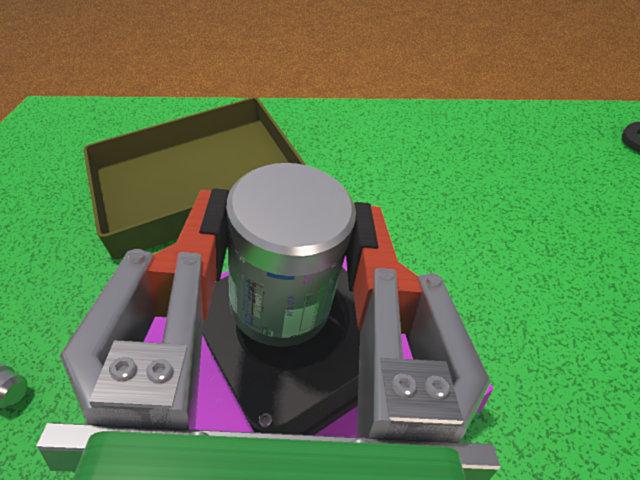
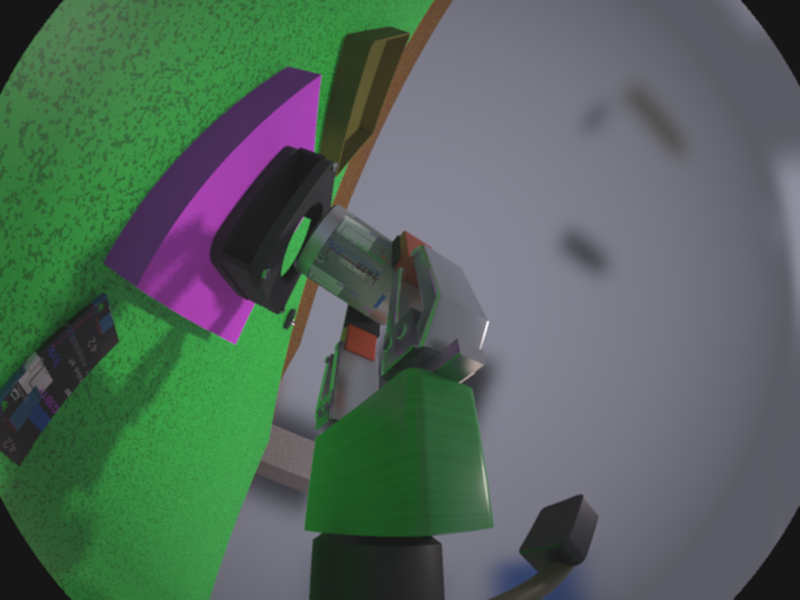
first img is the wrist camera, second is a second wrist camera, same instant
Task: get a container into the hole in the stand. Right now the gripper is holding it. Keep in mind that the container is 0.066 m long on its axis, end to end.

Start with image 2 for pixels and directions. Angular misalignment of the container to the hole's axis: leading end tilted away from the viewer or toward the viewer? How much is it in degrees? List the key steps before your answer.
If it were straight, the container would be seen about 77° from end-on
It's seen about 82° from end-on
Its rear end leans 82 - 77 = 5° away from the viewer, so its leading end points toward the viewer
=> 5 deg toward

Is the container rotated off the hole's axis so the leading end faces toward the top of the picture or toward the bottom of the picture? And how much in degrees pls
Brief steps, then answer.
Leading end at (314, 235)
50 mm back along its center line: (382, 281)
If it were straight, that would be at (390, 268)
The difference has a component of 14.6 px toward the bottom of the picture
At about 1.66 px/mm, that's 14.6 / 1.66 = 8.8 mm
Its rear end leans asin(8.8 / 50) = 10° that way, so its leading end points toward the top of the picture
=> 10 deg up

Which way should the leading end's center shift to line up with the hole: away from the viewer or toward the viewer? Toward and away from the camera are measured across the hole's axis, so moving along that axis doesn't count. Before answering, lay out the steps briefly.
Image 2: leading end at (314, 235), hole at (302, 244)
Image 1: leading end at (280, 303), hole at (292, 318)
Let g be the gap along the axis, d the offset away from image 2's camera, and s the offset downward in image 2
s ≈ -7.6 mm
In image 2 it looks 4.6 mm out along the axis: 0.97 g + 0.25 d + 0.01 s = 4.6
In image 1 it looks -4.4 mm across the axis (right is positive): 0.68 d + 0.73 s = -4.4
Solving: g = 4.4 mm, d = 1.7 mm
=> Toward
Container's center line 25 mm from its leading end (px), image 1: (284, 271)
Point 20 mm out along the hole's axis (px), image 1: (287, 292)
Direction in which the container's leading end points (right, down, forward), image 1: [-0.13, 0.64, 0.75]
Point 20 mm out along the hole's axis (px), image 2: (332, 257)
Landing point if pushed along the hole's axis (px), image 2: (308, 232)
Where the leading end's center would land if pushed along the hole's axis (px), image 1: (281, 308)

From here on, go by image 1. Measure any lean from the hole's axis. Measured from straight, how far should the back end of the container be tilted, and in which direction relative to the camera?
4°, away from the camera
